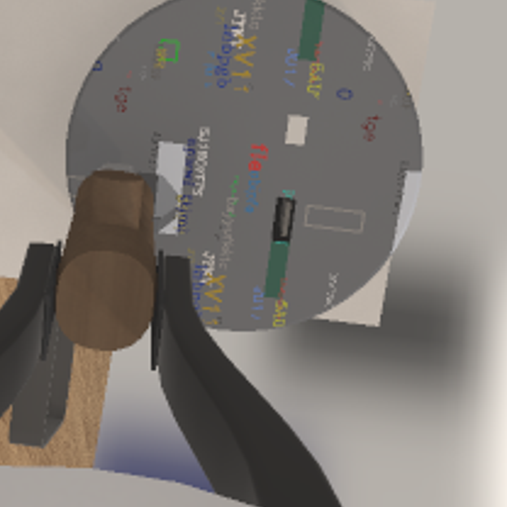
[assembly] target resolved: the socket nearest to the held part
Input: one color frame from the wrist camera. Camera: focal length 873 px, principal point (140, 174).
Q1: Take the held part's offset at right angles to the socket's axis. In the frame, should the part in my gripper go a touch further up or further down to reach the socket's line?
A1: down
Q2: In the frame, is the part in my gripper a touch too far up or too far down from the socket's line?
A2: up
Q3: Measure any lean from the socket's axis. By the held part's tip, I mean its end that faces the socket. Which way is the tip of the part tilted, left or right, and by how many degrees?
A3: Left, 6 degrees
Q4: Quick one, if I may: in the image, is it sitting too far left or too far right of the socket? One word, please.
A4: left
